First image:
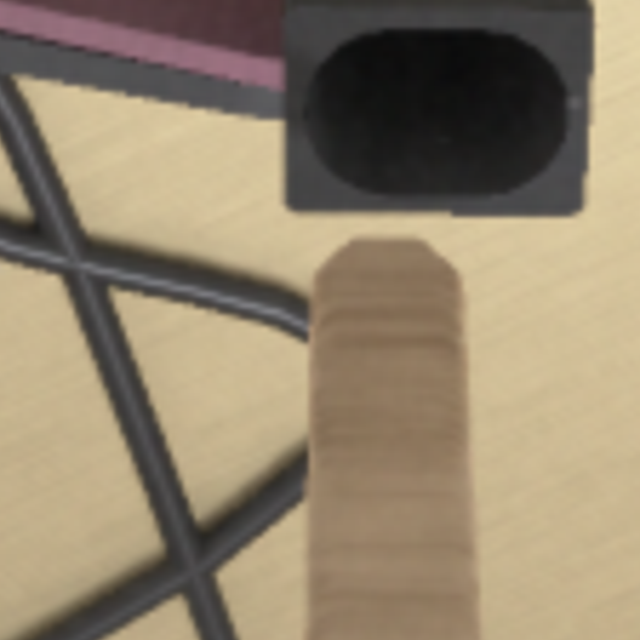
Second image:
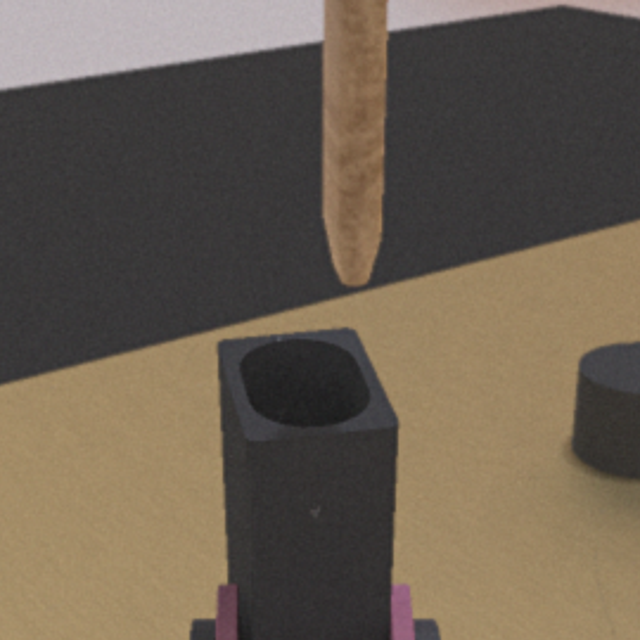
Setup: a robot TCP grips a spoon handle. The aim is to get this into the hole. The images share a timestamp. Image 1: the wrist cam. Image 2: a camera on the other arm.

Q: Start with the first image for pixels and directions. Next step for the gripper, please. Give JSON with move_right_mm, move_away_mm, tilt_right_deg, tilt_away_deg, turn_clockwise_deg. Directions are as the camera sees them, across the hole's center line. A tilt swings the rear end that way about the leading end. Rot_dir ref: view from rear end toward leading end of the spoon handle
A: {"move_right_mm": 3.1, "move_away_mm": -3.1, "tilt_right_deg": 0, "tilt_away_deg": 0, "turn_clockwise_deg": 0}

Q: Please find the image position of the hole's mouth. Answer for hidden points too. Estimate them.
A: [436, 114]

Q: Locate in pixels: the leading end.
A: [386, 254]

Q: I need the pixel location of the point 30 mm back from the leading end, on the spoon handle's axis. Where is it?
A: [391, 537]

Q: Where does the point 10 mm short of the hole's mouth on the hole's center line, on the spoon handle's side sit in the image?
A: [440, 191]

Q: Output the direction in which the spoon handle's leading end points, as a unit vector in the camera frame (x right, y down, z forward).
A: [-0.01, -0.62, 0.79]

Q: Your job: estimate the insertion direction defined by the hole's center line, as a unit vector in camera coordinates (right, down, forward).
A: [-0.01, -0.62, 0.79]

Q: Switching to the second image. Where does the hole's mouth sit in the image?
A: [303, 380]

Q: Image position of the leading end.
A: [350, 272]

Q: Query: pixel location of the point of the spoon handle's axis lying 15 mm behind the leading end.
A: [353, 83]

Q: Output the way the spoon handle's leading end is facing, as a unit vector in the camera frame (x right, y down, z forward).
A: [0.01, 0.79, 0.62]

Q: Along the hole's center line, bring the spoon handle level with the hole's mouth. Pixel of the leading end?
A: [348, 393]

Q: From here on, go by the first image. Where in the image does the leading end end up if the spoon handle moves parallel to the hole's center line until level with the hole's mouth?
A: [385, 165]
